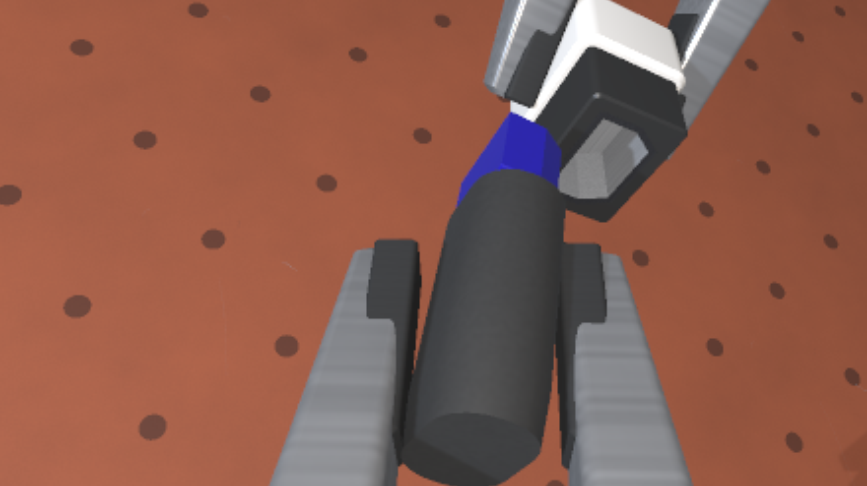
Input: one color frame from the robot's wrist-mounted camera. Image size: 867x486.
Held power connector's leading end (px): [513, 160]
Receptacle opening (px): [601, 165]
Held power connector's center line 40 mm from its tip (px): [470, 440]
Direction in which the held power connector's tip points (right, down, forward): [0.12, -0.72, 0.68]
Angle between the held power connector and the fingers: 6°
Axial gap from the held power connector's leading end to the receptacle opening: 7.2 mm
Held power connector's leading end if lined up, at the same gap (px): [606, 200]
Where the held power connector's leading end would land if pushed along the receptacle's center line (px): [513, 125]
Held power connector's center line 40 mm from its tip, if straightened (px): [517, 447]

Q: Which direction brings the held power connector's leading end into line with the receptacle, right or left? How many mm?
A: Right, 11.9 mm

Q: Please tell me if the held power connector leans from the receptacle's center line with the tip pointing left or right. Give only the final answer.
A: Right

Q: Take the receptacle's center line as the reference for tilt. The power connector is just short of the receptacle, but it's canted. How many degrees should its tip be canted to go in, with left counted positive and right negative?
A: +6°

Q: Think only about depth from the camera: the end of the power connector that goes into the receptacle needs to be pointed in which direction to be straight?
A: Toward the camera

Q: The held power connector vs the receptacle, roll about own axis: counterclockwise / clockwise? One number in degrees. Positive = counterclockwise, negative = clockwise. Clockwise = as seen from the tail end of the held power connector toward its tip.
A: 0

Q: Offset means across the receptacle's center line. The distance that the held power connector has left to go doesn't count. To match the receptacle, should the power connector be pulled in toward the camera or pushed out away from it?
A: Pushed out
